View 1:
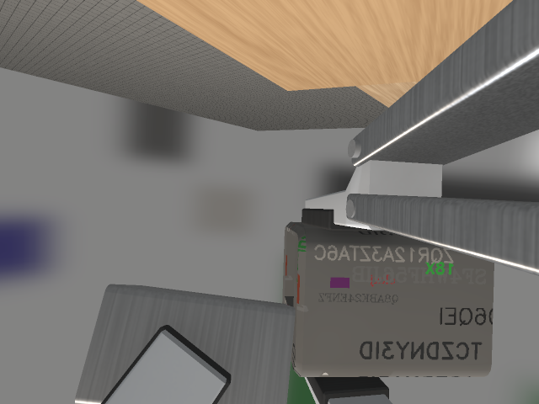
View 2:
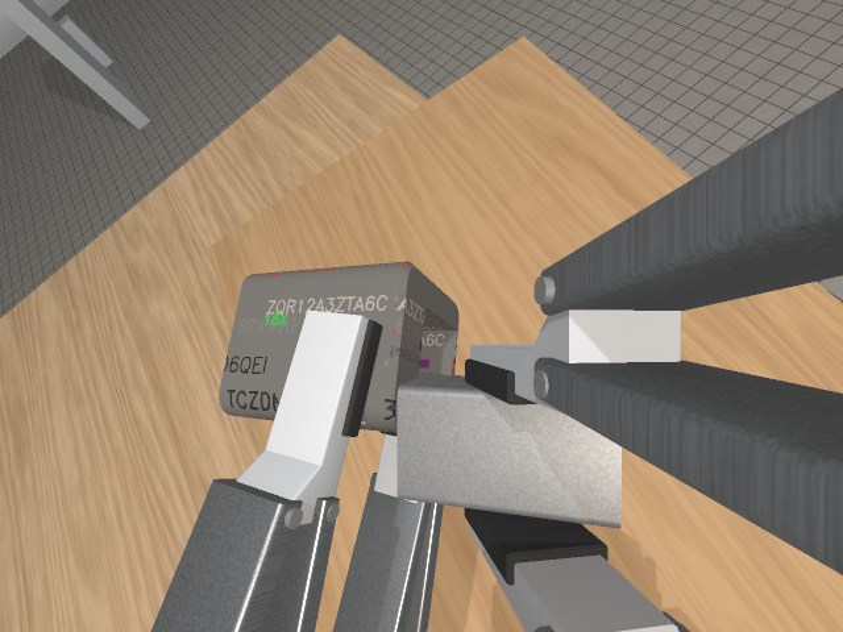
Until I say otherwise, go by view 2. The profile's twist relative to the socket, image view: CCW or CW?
CCW
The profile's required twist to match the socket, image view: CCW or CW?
CW
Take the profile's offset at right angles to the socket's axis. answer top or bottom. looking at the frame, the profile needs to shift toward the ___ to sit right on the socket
top
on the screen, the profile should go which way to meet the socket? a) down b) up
b
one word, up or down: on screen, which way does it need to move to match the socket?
up
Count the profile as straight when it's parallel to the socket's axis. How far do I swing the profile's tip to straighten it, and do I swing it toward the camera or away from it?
6°, away from the camera
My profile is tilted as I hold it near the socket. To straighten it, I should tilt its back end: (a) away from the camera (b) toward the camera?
b
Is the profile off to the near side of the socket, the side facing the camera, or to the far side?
near
